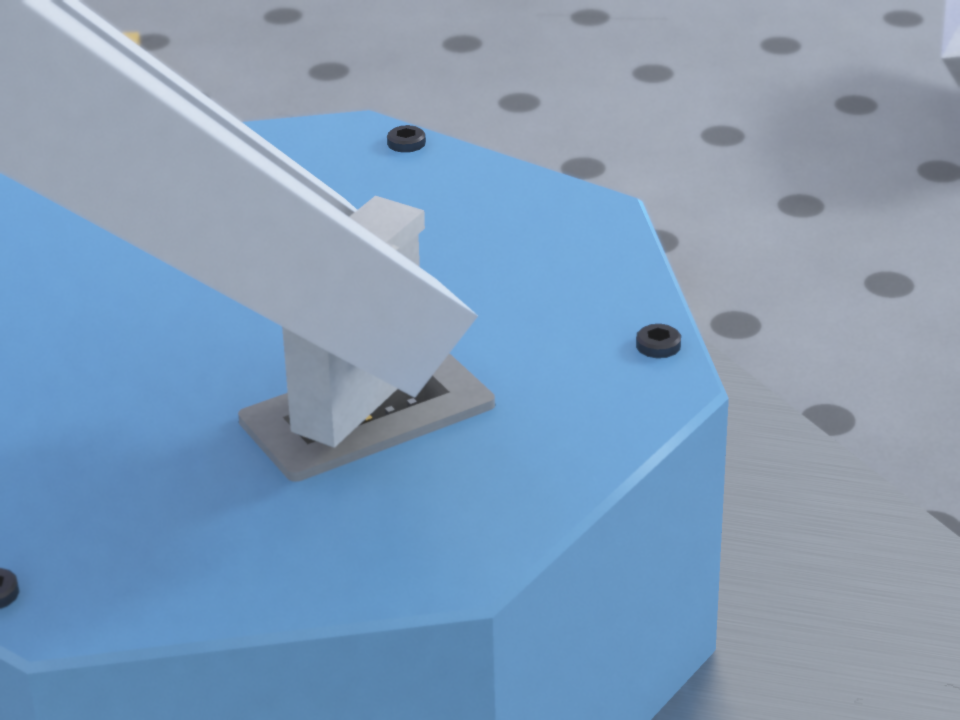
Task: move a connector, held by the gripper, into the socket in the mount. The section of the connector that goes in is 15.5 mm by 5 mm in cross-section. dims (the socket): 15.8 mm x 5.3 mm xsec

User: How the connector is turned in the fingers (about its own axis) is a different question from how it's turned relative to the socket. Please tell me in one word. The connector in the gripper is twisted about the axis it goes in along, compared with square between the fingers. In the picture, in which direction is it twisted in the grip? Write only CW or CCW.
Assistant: CCW
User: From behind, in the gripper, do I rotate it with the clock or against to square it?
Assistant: with
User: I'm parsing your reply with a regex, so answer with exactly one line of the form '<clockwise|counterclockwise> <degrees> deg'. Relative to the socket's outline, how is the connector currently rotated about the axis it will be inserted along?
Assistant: counterclockwise 27.6 deg
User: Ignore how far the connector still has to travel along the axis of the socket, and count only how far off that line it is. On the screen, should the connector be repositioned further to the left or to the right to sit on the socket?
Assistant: It should be repositioned further to the right.
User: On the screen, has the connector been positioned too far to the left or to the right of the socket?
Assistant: It has been positioned too far to the left.
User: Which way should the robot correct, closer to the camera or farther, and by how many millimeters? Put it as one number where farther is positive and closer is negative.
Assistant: +2 mm
